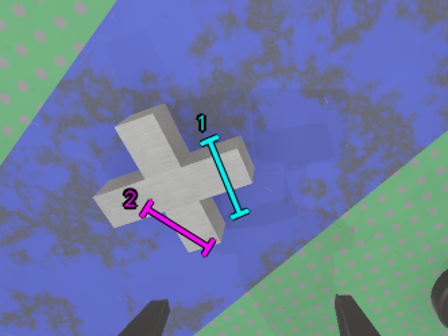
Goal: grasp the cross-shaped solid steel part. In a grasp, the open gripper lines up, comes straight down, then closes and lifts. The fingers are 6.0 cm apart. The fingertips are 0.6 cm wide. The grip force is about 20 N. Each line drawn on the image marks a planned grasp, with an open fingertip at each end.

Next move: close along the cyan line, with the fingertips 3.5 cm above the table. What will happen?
The fingers miss it, and close on air.
